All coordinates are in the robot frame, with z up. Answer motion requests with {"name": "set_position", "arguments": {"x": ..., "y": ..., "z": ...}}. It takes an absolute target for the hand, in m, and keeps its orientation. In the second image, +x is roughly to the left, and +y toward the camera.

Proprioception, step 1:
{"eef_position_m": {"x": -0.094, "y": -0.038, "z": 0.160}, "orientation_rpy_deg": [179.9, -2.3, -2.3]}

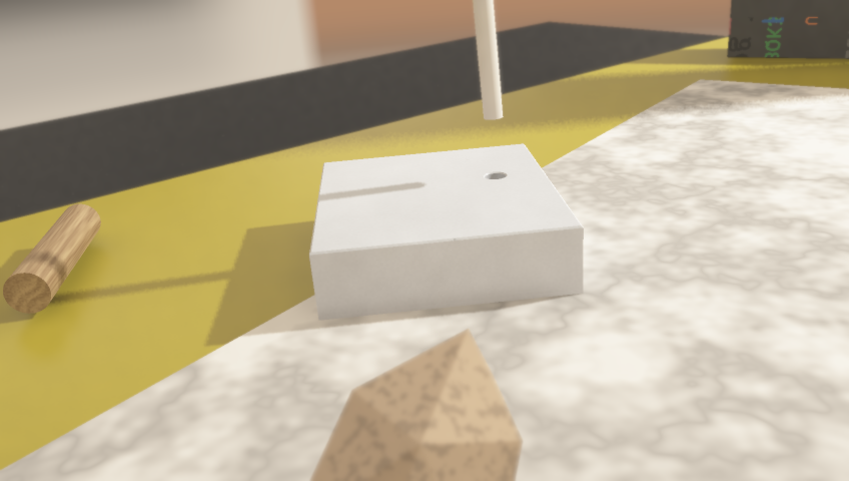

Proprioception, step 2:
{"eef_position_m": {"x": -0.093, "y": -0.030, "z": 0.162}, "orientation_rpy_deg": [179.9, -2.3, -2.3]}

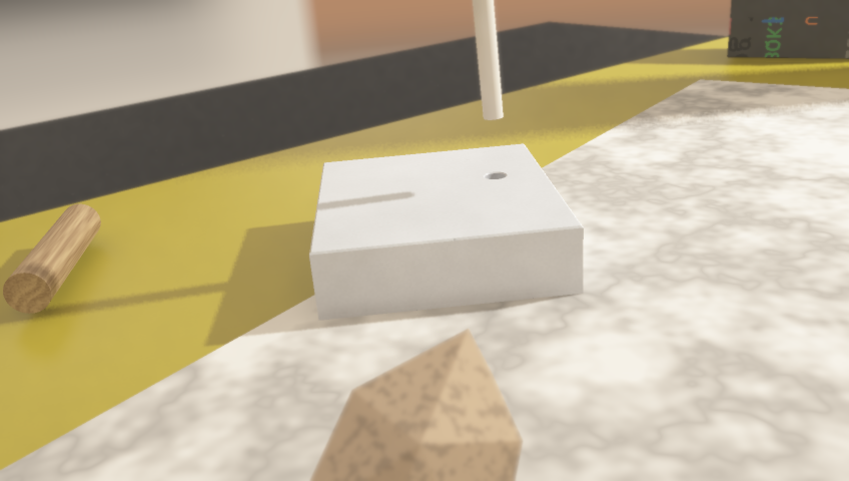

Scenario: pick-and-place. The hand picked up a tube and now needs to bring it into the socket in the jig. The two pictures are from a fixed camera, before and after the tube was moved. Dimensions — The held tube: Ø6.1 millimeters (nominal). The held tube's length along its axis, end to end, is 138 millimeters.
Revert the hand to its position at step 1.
{"name": "set_position", "arguments": {"x": -0.094, "y": -0.038, "z": 0.160}}

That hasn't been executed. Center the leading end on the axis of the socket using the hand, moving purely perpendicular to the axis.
{"name": "set_position", "arguments": {"x": -0.094, "y": -0.037, "z": 0.162}}
